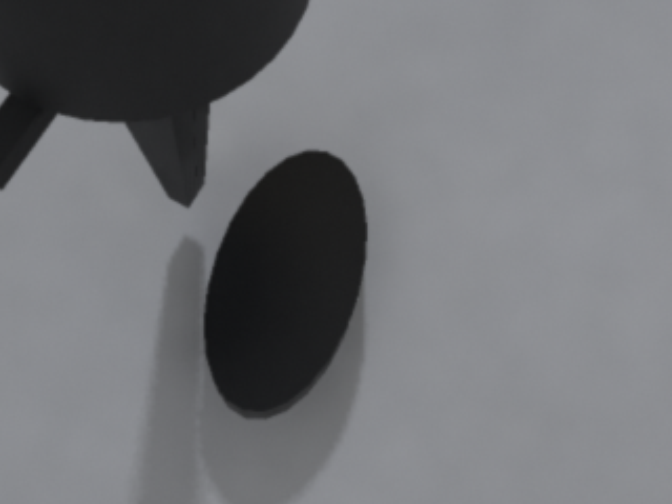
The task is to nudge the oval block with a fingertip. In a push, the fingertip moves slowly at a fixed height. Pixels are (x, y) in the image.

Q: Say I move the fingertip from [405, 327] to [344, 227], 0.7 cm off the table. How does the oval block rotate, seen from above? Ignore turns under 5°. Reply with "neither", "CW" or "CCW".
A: CCW
